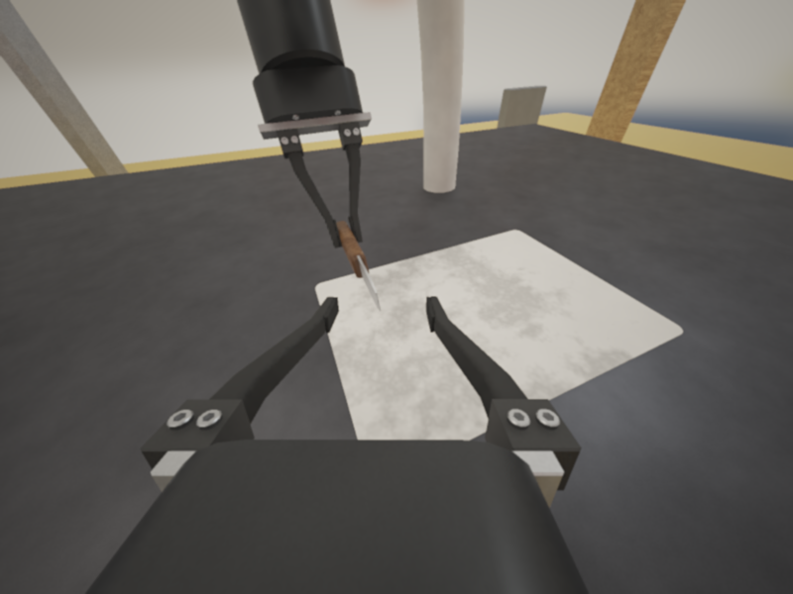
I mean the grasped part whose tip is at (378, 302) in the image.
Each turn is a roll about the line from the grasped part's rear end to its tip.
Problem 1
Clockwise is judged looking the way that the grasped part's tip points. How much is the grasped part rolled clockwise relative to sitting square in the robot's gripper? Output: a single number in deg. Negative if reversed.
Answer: 4.6
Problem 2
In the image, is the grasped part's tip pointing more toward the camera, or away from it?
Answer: toward
